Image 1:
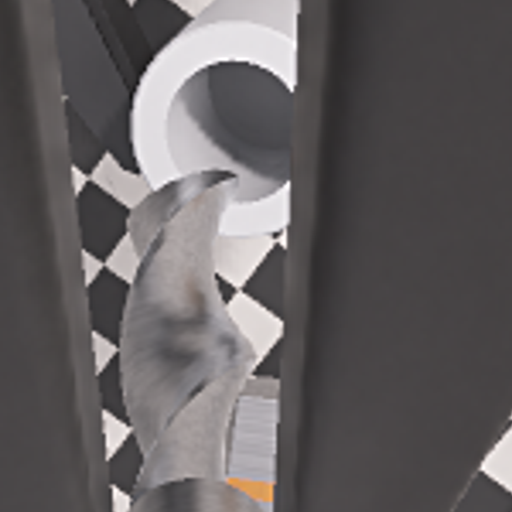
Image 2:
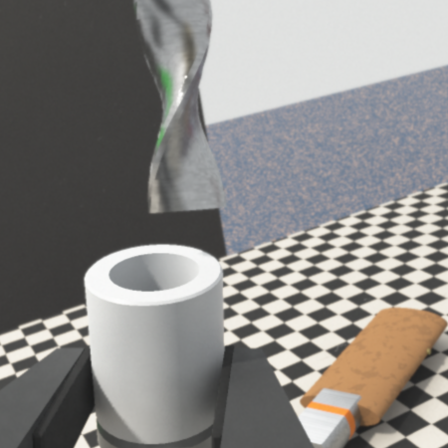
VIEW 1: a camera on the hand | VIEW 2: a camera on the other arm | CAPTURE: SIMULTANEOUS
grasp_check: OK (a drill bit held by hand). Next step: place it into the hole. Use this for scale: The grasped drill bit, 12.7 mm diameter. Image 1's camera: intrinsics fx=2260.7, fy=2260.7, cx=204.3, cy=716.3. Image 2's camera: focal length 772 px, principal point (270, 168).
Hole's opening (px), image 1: (235, 133)
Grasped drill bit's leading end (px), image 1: (182, 204)
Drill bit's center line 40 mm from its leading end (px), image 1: (191, 441)
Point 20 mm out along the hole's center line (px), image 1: (198, 181)
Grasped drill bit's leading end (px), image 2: (188, 210)
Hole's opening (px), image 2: (154, 271)
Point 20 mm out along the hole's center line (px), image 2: (148, 152)
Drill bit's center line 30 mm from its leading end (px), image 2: (174, 26)
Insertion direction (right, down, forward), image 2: [0.00, 0.95, 0.30]
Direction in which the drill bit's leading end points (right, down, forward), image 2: [0.08, 1.00, -0.03]
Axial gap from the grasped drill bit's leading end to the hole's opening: 9.4 mm
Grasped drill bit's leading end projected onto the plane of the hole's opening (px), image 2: (189, 263)
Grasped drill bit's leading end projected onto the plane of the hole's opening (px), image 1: (200, 180)
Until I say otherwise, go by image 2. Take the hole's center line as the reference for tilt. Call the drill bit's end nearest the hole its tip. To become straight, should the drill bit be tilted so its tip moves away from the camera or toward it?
It should be tilted so its tip moves away from the camera.
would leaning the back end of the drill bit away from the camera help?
no
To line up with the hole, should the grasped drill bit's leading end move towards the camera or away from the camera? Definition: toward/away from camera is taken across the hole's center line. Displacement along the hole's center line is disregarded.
Towards
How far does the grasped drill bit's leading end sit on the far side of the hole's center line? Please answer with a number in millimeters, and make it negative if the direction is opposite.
+2.3
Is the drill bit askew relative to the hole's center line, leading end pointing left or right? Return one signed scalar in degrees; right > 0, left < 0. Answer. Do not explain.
+2
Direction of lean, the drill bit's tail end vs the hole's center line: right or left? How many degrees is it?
Left, 2 degrees
